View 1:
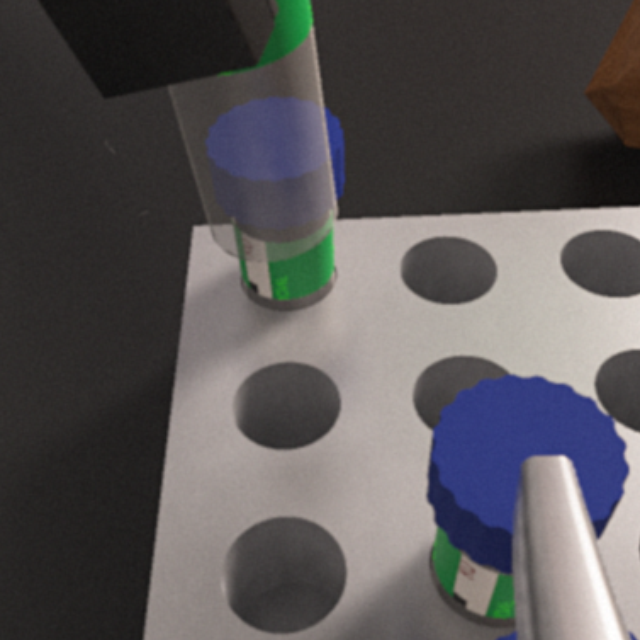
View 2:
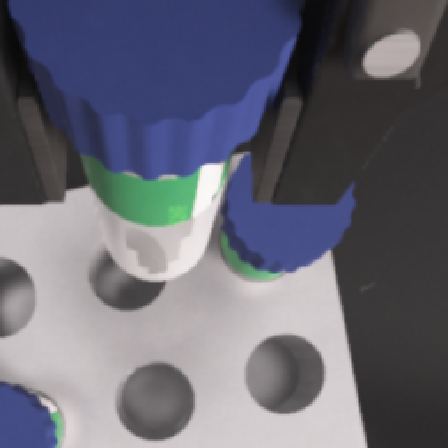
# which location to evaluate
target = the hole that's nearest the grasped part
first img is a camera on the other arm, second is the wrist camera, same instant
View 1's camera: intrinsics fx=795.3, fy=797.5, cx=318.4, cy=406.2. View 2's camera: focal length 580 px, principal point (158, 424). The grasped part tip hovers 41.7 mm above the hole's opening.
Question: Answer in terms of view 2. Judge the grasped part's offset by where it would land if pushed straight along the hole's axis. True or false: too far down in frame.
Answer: False
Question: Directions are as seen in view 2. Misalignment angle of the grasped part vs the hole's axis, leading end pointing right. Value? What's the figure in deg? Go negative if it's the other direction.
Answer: 0
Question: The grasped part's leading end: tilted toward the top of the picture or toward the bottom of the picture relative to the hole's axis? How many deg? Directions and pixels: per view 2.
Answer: 5 degrees down
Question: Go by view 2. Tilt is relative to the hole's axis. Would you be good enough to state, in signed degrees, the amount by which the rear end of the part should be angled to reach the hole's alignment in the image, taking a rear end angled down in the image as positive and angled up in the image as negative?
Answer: +5°
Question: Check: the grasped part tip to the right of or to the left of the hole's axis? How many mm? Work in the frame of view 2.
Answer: 8.2 mm right
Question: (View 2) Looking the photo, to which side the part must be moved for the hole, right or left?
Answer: Left
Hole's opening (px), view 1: (286, 404)
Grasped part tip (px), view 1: (274, 222)
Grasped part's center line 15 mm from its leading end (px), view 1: (258, 147)
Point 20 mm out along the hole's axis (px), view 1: (278, 341)
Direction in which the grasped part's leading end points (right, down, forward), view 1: [0.12, 0.60, 0.79]
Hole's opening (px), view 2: (127, 269)
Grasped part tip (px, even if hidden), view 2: (156, 229)
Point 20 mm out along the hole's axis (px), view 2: (123, 254)
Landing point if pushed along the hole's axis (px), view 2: (156, 267)
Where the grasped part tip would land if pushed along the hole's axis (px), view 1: (292, 373)
